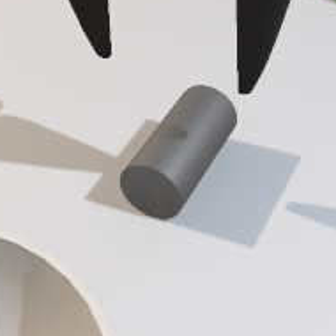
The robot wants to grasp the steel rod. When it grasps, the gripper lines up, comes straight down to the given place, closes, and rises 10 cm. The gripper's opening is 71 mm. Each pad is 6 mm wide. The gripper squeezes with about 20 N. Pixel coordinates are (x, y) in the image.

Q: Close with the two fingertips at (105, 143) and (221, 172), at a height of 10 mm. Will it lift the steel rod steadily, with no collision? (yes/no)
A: yes
